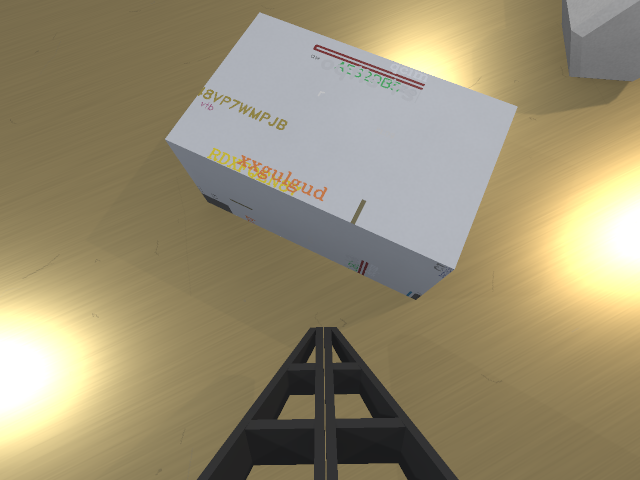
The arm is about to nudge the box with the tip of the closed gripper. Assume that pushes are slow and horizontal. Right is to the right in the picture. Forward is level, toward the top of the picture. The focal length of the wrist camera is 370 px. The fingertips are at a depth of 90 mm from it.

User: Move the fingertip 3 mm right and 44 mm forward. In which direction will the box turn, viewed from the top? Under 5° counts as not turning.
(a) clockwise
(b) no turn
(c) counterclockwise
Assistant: b

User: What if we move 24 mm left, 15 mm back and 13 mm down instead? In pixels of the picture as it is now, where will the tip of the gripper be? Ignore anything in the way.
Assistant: (233, 398)

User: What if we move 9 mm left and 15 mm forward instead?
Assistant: (288, 275)

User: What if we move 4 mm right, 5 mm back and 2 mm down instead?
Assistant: (340, 357)

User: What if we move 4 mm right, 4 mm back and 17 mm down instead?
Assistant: (338, 355)

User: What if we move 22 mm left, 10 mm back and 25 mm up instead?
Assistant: (196, 380)
